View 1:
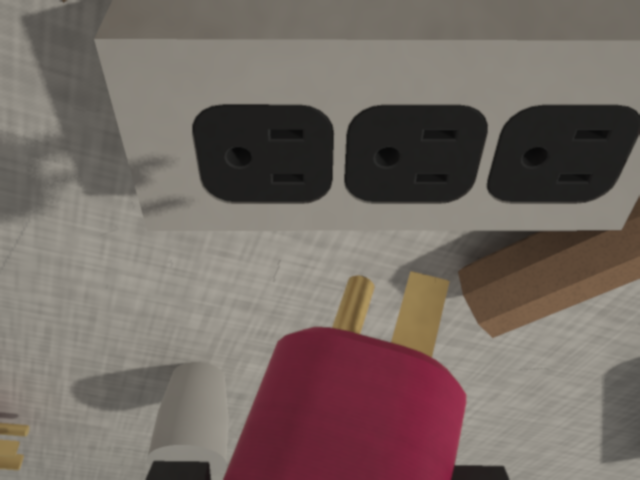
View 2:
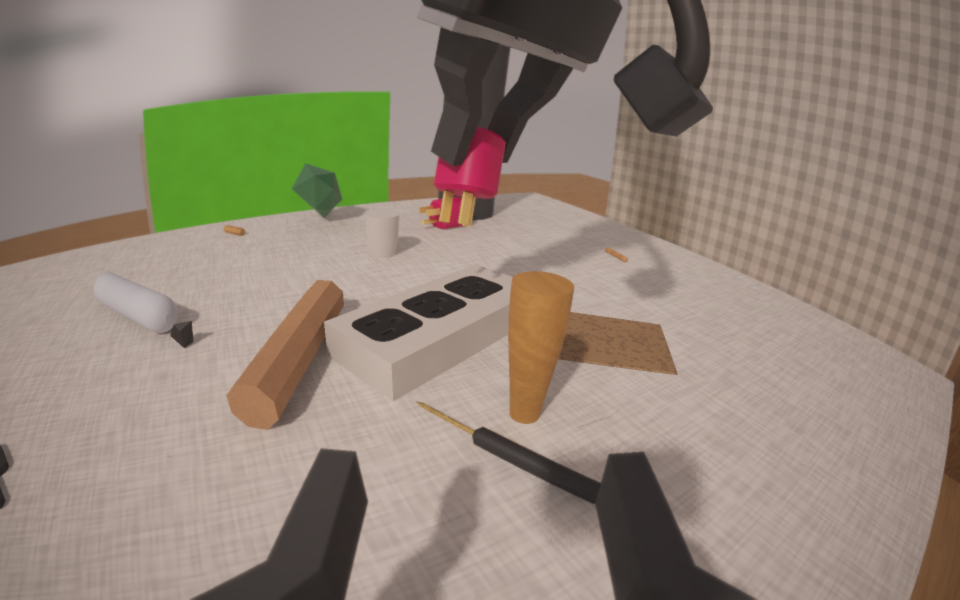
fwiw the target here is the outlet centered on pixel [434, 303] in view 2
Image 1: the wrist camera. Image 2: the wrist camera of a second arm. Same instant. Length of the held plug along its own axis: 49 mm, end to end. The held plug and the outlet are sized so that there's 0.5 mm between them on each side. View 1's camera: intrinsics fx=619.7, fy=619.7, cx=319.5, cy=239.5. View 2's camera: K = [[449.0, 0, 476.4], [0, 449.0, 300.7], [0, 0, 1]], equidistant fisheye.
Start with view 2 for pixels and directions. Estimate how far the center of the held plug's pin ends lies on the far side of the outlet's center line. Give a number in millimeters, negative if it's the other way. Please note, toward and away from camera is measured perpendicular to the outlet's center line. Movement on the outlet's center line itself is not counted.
1.6
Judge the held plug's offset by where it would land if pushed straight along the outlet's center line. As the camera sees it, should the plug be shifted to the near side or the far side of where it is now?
the near side
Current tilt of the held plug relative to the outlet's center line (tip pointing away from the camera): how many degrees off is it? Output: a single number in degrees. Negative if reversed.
-19
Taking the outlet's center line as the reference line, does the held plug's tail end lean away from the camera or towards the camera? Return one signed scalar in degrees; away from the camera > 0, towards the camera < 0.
19
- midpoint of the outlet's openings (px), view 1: (413, 157)
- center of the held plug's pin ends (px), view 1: (395, 290)
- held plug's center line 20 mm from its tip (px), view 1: (364, 397)
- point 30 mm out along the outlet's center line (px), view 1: (431, 255)
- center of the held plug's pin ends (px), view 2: (459, 224)
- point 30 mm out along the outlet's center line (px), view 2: (435, 251)
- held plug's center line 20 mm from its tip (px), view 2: (465, 187)
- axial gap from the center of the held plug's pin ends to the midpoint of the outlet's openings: 44.8 mm
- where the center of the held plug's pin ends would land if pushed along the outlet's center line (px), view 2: (455, 303)
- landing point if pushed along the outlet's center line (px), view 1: (375, 130)
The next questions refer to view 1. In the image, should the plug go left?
No
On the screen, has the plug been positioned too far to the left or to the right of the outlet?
It has been positioned too far to the left.
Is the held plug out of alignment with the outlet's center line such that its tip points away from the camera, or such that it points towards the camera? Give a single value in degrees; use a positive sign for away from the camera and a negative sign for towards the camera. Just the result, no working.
-3
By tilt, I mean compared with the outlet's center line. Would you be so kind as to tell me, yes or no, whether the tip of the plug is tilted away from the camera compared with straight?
No
